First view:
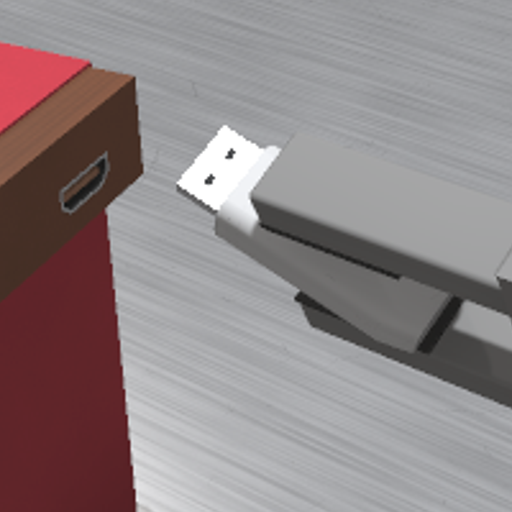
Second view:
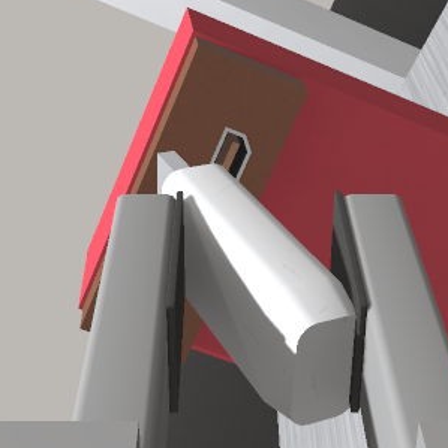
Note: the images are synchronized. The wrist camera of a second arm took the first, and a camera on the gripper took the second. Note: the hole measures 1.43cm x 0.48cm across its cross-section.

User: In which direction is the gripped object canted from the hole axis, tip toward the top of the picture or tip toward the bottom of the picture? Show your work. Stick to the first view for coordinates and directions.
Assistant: Tip at [199, 160]
30 mm back along its center line: [345, 254]
If it were straight, that would be at [357, 196]
The difference has a component of 59.1 px toward the bottom of the picture
At about 6.03 px/mm, that's 59.1 / 6.03 = 9.8 mm
Its rear end leans asin(9.8 / 30) = 19° that way, so its tip points toward the top of the picture
=> Up
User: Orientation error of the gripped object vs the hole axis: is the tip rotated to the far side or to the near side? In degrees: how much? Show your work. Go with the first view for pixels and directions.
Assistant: If it were straight, the gripped object would be seen about 63° from end-on
It's seen about 76° from end-on
Its rear end leans 76 - 63 = 13° to the far side, so its tip points to the near side
=> Near side, 13°
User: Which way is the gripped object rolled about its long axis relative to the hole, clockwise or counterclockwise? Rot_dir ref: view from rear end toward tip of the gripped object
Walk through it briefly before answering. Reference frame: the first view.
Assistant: Across its tip, its midline runs from [175, 189] to [222, 131]
Matched to the hole, that would run from [178, 179] to [219, 142]
So it's rolled about 23° counterclockwise
=> Counterclockwise
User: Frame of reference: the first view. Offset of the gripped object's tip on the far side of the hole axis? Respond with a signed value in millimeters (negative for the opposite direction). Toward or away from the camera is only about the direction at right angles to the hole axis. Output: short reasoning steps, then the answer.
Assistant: The first view: tip at [199, 160], hole at [85, 185]
The second view: tip at [170, 191], hole at [224, 172]
Let g be the gap along the axis, d the offset away from the first view's camera, and s the offset downward in the first view
s ≈ -9.0 mm
In the first view it looks 17.9 mm out along the axis: 0.86 g + 0.51 d + 0.01 s = 17.9
In the second view it looks -8.7 mm across the axis (right is positive): 0.95 d + 0.32 s = -8.7
Solving: g = 24.6 mm, d = -6.1 mm
=> -6.1
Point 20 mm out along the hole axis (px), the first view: [180, 209]
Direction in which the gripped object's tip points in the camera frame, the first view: [-0.82, -0.52, 0.24]
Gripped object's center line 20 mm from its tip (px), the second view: [224, 254]
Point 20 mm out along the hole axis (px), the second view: [233, 207]
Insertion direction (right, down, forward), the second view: [-0.07, -0.33, 0.94]
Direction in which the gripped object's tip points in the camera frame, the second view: [-0.41, -0.45, 0.79]
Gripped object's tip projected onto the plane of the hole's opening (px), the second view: [167, 149]
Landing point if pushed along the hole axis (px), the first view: [79, 132]
